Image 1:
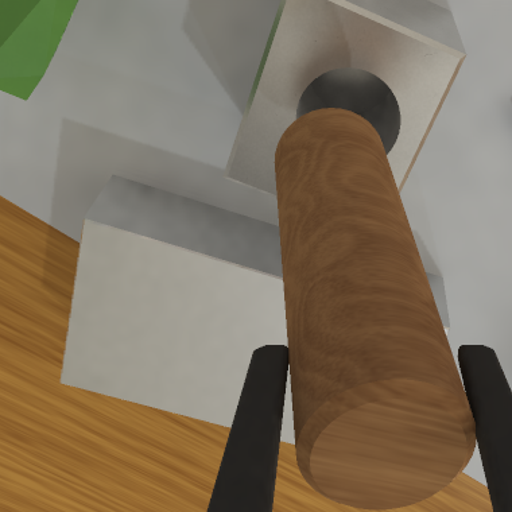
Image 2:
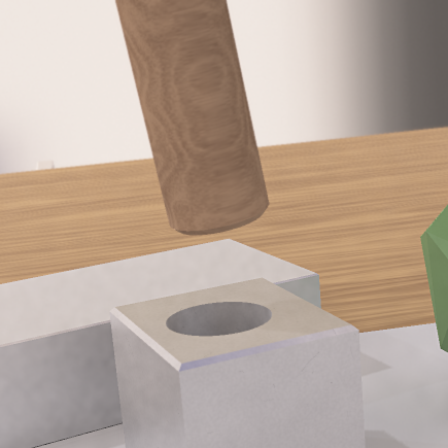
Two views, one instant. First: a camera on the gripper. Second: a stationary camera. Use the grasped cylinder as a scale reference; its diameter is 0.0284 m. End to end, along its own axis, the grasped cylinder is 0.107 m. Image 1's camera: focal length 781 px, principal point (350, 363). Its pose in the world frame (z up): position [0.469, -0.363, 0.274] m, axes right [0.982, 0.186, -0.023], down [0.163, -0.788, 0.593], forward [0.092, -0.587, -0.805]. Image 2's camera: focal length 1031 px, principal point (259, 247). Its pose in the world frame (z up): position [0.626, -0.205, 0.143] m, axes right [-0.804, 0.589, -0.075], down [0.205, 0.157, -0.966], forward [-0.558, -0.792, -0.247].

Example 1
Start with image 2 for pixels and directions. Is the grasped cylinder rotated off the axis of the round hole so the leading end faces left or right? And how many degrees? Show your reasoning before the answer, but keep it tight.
Leading end at (220, 220)
50 mm back along its center line: (180, 41)
If it were straight, that would be at (204, 37)
The difference has a component of 24.6 px left
At about 3.78 px/mm, that's 24.6 / 3.78 = 6.5 mm
Its back end leans asin(6.5 / 50) = 7° that way, so its leading end points right
So: right, 7°
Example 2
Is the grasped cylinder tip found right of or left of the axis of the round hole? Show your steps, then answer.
Leading end at (220, 220), round hole at (219, 318)
Gap along the axis ≈ 27.5 mm
Pushed straight in, it lands at (228, 313)
Its miss has a component of 10.3 px right
Scale that way ≈ 3.53 px/mm
Offset = 10.3 / 3.53 = 2.9 mm
So: right
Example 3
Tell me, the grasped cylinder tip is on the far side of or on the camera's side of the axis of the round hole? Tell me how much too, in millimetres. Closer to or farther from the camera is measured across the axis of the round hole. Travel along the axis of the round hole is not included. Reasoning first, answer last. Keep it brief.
Image 2: leading end at (220, 220), round hole at (219, 318)
Image 1: leading end at (329, 158), round hole at (348, 121)
Let g be the gap along the axis, d the offset away from image 2's camera, and s the offset to the right in image 2
s ≈ 2.9 mm
In image 2 it looks 27.1 mm out along the axis: 0.95 g + 0.31 d = 27.1
In image 1 it looks -4.2 mm across the axis (right is positive): -0.63 d - 0.77 s = -4.2
Solving: g = 27.5 mm, d = 3.1 mm
So: far side, 3.1 mm
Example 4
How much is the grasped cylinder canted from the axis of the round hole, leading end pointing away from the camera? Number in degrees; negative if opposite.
3
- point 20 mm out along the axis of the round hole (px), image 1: (346, 147)
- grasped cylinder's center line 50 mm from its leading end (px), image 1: (349, 261)
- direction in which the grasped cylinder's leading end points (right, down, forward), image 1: [-0.11, -0.63, 0.77]
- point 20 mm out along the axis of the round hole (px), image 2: (212, 249)
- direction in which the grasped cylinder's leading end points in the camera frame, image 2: [0.20, 0.93, 0.30]
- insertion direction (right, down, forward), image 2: [0.08, 0.97, 0.25]
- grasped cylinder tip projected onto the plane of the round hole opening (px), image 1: (333, 122)
